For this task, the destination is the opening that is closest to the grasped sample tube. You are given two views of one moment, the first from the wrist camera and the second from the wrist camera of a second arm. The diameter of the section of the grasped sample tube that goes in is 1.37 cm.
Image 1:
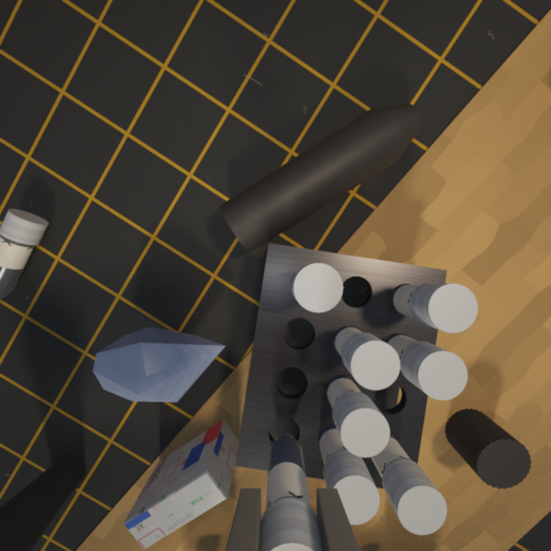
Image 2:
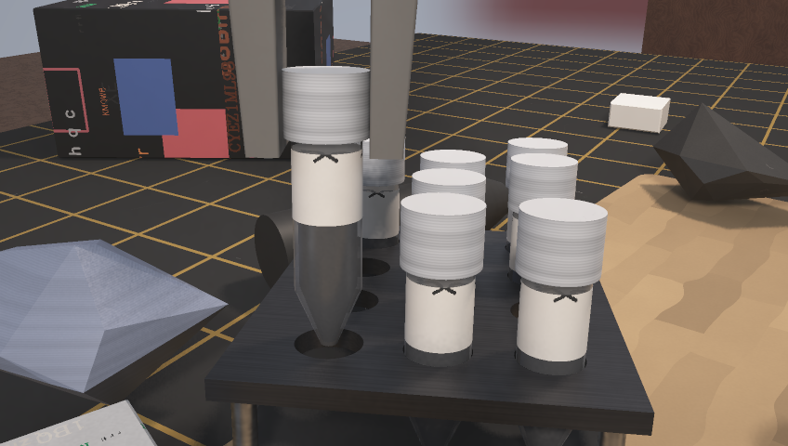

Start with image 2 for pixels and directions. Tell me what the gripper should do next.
It's lined up and straight, so slide it straight in.
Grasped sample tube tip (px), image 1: (284, 433)
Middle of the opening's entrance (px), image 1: (284, 432)
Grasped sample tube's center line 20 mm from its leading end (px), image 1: (286, 466)
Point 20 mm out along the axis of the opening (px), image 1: (286, 465)
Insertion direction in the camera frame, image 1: [0.00, 0.00, 1.00]
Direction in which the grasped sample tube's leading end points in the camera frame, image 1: [0.00, 0.00, 1.00]
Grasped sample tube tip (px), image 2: (329, 342)
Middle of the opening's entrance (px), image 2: (329, 342)
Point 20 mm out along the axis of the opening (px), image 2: (328, 251)
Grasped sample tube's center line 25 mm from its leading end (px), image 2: (327, 227)
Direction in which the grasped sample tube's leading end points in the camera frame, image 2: [-0.02, 0.96, 0.28]
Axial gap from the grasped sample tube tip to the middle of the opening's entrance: 0.2 mm
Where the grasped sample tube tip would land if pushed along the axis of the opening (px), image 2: (329, 343)
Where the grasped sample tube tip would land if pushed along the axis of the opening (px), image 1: (284, 433)
